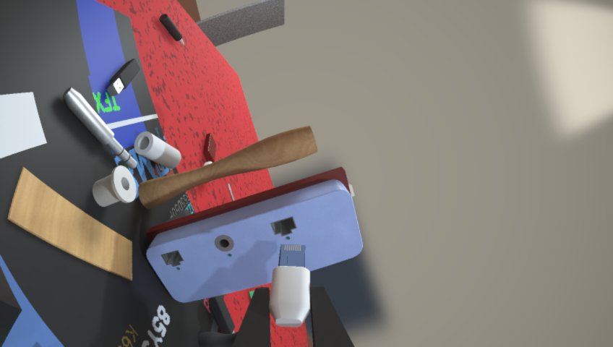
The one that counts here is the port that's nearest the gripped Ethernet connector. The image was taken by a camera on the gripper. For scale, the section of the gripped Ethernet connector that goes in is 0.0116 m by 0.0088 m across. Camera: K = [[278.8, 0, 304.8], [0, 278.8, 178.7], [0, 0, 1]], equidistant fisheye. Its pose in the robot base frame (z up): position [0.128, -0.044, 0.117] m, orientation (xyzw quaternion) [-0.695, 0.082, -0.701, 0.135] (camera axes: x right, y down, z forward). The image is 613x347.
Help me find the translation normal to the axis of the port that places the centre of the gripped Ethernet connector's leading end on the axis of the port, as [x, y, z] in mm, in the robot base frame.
[0.0, 0.0, -3.2]

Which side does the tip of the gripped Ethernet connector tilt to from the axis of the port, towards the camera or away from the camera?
towards

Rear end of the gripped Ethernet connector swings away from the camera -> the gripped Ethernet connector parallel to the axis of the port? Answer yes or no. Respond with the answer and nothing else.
no

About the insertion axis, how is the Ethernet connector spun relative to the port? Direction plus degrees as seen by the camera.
CW 17.4°

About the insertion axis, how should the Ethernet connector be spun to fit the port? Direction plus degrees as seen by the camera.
CCW 17.4°

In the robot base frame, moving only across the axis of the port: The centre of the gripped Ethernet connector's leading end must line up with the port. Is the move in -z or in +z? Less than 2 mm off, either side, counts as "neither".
-z

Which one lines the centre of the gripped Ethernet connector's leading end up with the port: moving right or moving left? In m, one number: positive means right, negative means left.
-0.0031

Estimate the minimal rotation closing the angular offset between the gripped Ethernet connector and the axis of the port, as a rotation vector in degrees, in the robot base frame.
[-5, 11, -13]
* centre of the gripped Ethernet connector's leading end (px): [292, 248]
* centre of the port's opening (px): [283, 225]
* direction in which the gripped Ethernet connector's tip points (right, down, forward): [0.01, -0.57, 0.82]
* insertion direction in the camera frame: [-0.12, -0.32, 0.94]
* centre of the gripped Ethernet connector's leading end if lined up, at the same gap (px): [286, 250]
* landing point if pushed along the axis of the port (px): [289, 224]
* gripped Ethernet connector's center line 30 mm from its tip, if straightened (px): [299, 290]
